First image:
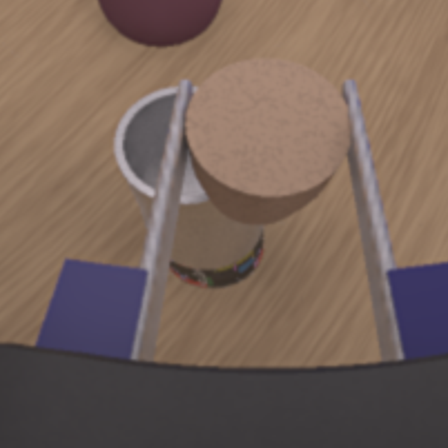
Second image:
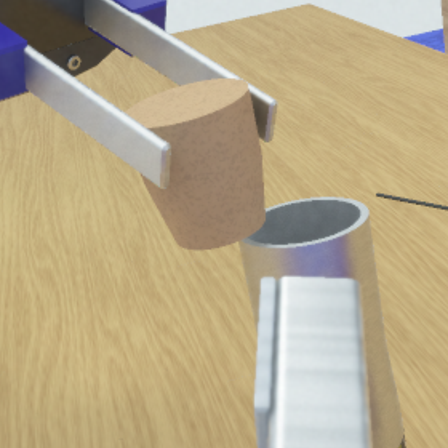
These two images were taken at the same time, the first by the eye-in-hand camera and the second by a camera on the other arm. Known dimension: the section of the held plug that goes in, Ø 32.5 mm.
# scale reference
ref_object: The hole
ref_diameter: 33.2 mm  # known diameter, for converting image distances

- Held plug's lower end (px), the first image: (256, 180)
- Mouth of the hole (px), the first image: (184, 142)
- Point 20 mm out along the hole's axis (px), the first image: (176, 110)
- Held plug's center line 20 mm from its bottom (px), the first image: (263, 152)
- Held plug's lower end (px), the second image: (220, 228)
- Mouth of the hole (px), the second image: (302, 221)
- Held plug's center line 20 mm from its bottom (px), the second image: (201, 161)
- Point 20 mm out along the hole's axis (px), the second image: (290, 152)
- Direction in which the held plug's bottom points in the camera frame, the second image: [0.23, 0.84, 0.50]
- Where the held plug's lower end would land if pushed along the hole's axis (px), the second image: (222, 239)
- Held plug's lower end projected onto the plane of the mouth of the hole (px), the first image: (256, 185)
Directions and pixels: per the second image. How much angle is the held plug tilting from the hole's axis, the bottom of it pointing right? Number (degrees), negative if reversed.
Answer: 4
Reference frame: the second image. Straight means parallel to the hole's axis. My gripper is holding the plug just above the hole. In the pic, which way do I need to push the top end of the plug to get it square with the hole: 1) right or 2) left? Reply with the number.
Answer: 1
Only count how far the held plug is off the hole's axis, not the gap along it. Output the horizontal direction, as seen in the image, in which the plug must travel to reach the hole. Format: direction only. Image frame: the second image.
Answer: right
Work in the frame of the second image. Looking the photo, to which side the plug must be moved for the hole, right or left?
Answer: Right
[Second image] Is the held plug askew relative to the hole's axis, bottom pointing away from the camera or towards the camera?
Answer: Away
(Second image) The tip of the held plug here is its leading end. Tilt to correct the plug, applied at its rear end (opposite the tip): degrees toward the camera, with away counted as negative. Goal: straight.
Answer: -3°
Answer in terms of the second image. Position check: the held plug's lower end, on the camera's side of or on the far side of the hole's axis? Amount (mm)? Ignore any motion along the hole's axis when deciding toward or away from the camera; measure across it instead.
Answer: 3 mm to the camera's side
